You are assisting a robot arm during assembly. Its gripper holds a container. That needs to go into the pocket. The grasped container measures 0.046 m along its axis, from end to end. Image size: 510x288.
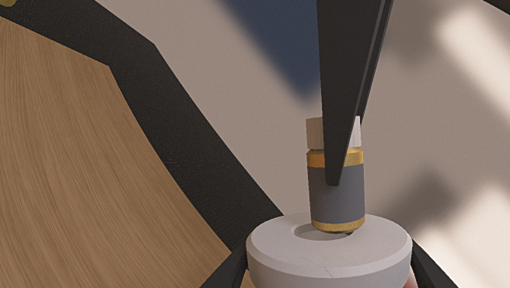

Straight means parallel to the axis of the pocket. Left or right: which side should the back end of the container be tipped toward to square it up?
Right
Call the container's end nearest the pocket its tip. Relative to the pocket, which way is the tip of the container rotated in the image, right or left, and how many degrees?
Right, 3 degrees
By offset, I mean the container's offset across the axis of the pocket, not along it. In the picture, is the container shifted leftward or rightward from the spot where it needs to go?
It's shifted rightward.
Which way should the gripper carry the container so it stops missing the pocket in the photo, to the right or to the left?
It should carry it to the left.
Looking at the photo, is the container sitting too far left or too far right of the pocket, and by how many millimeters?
Too far right, 7 mm
